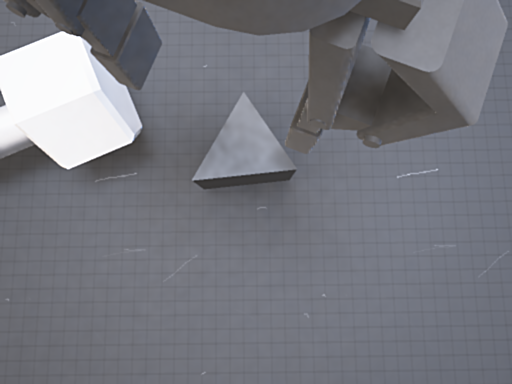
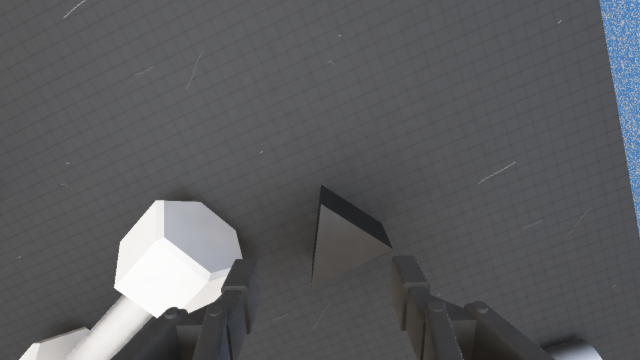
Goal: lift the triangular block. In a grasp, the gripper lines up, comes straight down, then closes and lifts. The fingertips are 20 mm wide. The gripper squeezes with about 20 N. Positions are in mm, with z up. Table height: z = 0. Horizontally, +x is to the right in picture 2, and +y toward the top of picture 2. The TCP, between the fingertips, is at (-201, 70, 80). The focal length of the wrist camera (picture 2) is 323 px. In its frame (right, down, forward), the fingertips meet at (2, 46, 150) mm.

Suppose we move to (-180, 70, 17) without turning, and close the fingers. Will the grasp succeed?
Yes.

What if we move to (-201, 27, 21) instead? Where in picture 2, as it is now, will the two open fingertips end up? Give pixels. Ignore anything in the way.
(278, 285) and (368, 283)

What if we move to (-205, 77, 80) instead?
(248, 266) and (382, 264)

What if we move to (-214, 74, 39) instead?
(248, 232) and (353, 230)

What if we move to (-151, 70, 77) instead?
(364, 276) and (494, 274)

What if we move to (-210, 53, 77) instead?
(243, 306) and (368, 304)

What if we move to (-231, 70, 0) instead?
(236, 214) and (323, 212)

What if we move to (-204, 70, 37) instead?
(267, 237) and (370, 235)
